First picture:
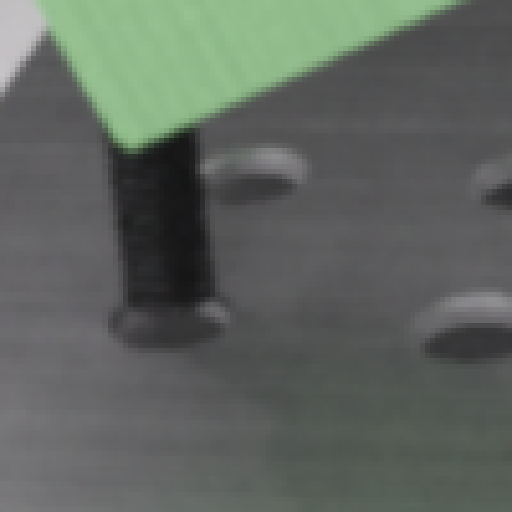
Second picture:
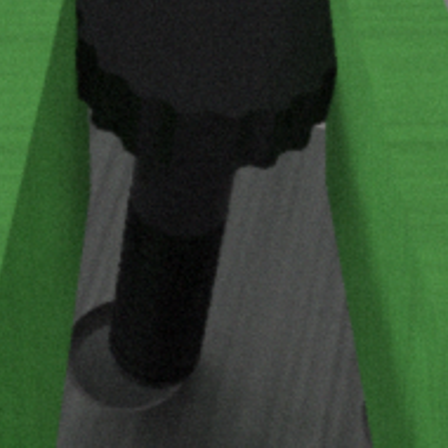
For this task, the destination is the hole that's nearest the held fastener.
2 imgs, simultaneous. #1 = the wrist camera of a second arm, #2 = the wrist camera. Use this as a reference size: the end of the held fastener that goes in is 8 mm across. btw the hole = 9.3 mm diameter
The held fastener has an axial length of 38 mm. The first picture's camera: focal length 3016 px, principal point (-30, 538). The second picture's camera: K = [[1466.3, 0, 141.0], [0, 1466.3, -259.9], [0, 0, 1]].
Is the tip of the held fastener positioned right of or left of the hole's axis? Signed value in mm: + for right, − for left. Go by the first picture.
0.2

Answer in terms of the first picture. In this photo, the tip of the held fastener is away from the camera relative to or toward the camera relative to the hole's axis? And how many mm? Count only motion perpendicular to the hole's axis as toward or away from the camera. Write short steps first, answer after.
The first picture: tip at (170, 298), hole at (171, 318)
The second picture: tip at (154, 348), hole at (127, 353)
Let g be the gap along the axis, d the offset away from the first picture's camera, and s the offset to the right in the first picture
s ≈ 0.2 mm
In the first picture it looks 1.6 mm out along the axis: 0.87 g + 0.49 d = 1.6
In the second picture it looks 2.3 mm across the axis (right is positive): 1.0 d + 0.06 s = 2.3
Solving: g = 0.6 mm, d = 2.3 mm
So: Away, 2.3 mm

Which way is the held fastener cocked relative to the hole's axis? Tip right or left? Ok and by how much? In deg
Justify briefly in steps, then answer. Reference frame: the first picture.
Tip at (170, 298)
10 mm back along its center line: (157, 186)
If it were straight, that would be at (156, 192)
The difference has a component of 1.4 px right
At about 12.29 px/mm, that's 1.4 / 12.29 = 0.1 mm
Its upper end leans asin(0.1 / 10) = 1° that way, so its tip points left
So: Left, 1°

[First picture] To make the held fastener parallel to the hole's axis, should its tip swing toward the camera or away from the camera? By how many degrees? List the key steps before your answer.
If it were straight, the held fastener would be seen about 61° from end-on
It's seen about 67° from end-on
Its upper end leans 67 - 61 = 6° away from the camera, so its tip points toward the camera
So: Away, 6°
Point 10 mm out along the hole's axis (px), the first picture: (156, 210)
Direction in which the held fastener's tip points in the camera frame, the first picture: [0.14, 0.88, 0.45]
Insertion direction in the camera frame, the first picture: [0.15, 0.83, 0.54]
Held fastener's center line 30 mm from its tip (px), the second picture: (196, 95)
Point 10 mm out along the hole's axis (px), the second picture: (125, 275)
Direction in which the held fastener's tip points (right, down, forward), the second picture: [-0.10, 0.84, 0.53]
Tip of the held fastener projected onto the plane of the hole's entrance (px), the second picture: (154, 352)
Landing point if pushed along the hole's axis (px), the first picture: (171, 304)

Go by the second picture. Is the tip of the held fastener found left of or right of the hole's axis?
Right

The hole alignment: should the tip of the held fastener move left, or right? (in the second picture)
Left
